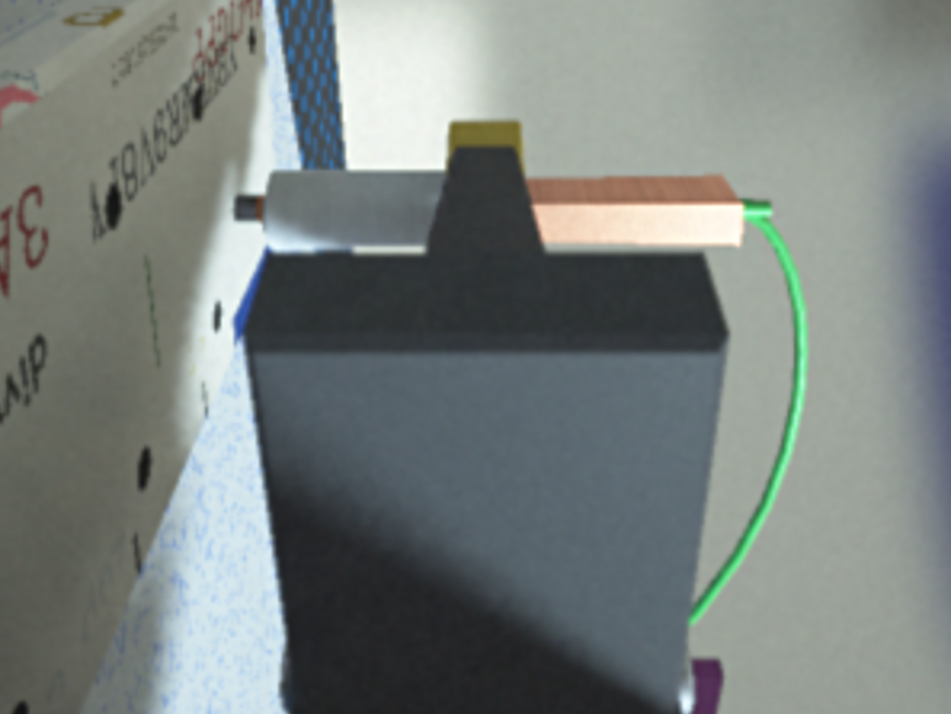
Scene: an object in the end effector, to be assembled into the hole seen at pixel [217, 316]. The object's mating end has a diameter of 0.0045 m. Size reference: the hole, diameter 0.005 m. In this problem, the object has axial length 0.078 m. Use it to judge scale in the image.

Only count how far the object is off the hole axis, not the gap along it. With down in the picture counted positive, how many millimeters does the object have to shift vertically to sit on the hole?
16.2 mm
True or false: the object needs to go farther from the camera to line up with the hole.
False
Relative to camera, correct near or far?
Near
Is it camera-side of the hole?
No.
